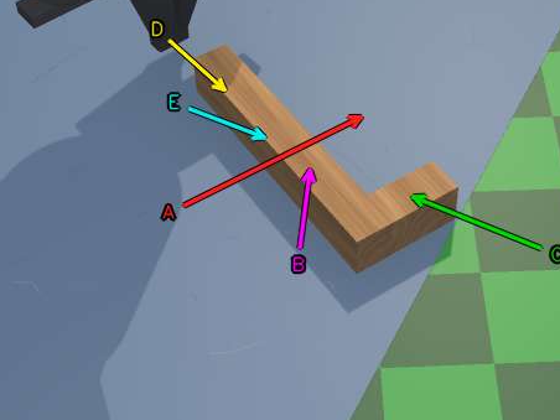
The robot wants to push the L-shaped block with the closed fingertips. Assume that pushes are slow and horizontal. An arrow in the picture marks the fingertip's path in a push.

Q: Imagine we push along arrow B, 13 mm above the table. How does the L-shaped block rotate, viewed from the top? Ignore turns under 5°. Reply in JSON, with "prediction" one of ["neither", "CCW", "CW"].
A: {"prediction": "CCW"}
